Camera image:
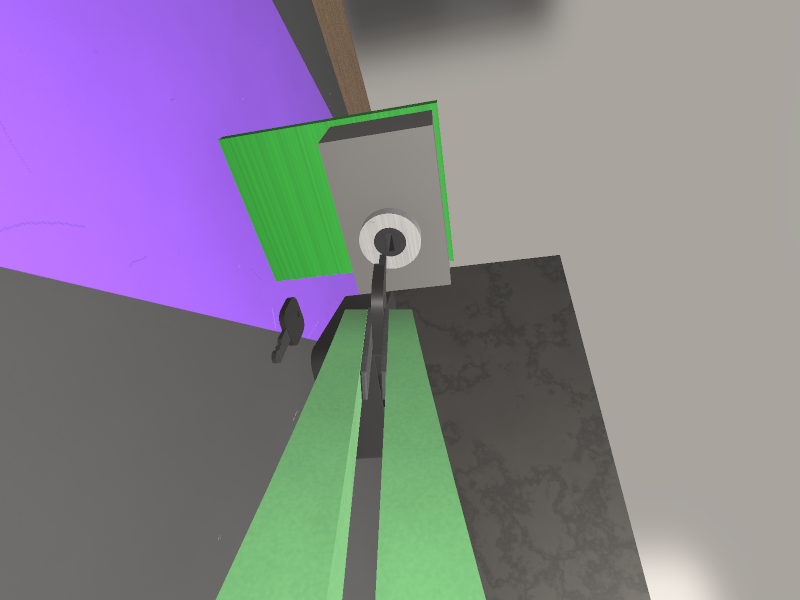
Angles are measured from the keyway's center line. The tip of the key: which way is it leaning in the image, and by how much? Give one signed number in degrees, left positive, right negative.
2°
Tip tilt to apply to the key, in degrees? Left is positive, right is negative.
-2°
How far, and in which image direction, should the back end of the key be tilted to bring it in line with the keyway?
2° to the left
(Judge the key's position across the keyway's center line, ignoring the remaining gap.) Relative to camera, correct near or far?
Far
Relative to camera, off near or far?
Near
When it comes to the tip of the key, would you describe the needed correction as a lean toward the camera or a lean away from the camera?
Toward
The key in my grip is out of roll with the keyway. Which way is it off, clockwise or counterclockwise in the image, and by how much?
Clockwise, by 9°.
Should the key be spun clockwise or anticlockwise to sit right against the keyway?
anticlockwise
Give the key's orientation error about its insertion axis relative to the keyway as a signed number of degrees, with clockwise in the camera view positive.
9°
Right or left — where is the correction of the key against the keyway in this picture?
Right
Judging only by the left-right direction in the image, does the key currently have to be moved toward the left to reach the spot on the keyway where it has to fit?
No
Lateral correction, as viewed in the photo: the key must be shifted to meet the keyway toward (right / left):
Right
